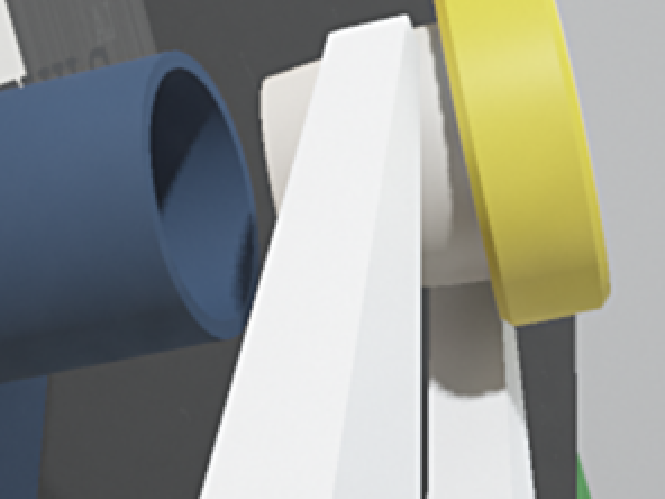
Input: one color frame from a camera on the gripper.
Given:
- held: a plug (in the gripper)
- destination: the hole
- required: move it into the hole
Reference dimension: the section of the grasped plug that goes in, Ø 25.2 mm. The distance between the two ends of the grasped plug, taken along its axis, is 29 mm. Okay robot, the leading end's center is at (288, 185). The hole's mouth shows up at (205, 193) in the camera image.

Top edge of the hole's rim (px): (179, 67)
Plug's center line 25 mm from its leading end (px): (537, 135)
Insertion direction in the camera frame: [-0.96, 0.22, 0.18]
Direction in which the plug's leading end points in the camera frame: [-0.98, 0.20, 0.03]
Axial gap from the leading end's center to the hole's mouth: 9.3 mm
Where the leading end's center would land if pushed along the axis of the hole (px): (201, 204)
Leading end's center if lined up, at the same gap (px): (291, 174)
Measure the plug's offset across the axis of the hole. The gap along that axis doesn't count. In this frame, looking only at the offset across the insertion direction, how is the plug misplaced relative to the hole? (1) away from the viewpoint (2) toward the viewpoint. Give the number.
2
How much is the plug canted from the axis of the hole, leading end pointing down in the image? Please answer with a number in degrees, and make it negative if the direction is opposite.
-1
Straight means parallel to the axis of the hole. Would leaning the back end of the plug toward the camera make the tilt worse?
No
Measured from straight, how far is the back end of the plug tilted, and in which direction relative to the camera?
9°, away from the camera
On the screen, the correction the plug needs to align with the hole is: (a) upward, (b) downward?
(a) upward
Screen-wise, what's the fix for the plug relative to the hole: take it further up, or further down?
Take it further up on the screen.
